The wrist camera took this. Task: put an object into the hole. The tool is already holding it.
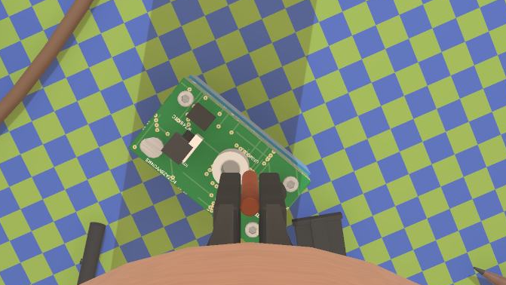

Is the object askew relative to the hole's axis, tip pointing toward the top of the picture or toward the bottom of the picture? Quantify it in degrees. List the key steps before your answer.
Tip at (249, 177)
30 mm back along its center line: (249, 201)
If it were straight, that would be at (247, 192)
The difference has a component of 8.6 px toward the bottom of the picture
At about 3.56 px/mm, that's 8.6 / 3.56 = 2.4 mm
Its back end leans asin(2.4 / 30) = 5° that way, so its tip points toward the top of the picture
Final answer: 5 degrees up
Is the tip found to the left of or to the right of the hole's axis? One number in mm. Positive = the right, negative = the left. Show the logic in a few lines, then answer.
Tip at (249, 177), hole at (230, 169)
Gap along the axis ≈ 16.7 mm
Pushed straight in, it lands at (250, 171)
Its miss has a component of 20.6 px to the right
Scale that way ≈ 2.86 px/mm
Offset = 20.6 / 2.86 = 7.2 mm
Final answer: 7.2
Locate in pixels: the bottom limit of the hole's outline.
(230, 179)
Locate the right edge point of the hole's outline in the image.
(239, 169)
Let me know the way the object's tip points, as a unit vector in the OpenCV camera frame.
[-0.03, -0.22, 0.98]
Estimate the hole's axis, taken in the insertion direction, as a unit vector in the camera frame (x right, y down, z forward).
[-0.01, -0.14, 0.99]
